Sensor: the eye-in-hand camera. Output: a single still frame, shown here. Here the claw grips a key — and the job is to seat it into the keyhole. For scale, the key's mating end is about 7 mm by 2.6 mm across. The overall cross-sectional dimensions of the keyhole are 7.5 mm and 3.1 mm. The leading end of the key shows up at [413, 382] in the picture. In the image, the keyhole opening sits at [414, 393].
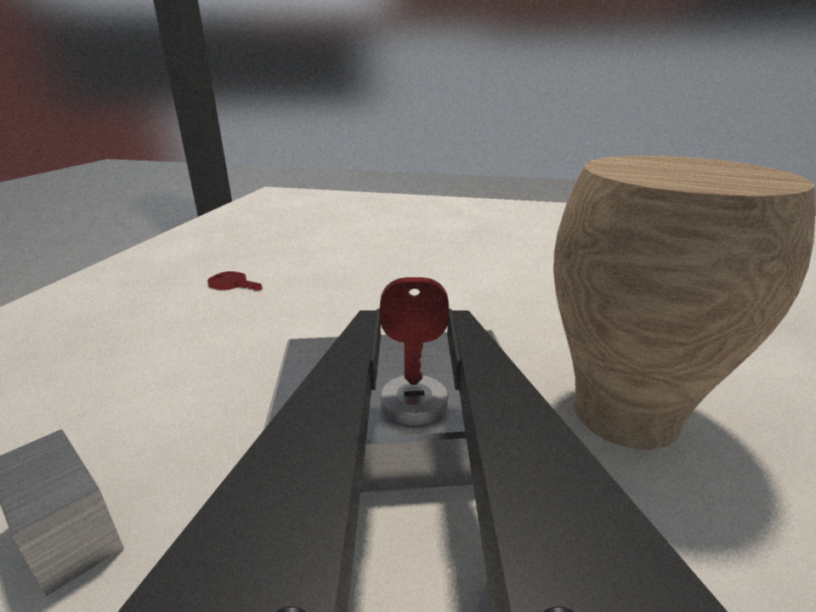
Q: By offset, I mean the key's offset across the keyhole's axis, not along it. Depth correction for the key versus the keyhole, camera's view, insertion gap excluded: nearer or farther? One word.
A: nearer
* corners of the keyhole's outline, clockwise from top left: [403, 391], [424, 390], [425, 395], [404, 396]
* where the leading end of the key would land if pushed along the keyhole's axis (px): [413, 387]

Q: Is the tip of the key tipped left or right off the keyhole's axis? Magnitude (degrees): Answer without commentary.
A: 0.0°
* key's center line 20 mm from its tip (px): [414, 335]
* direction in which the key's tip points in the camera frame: [0.00, 0.89, 0.45]
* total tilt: 0.0°
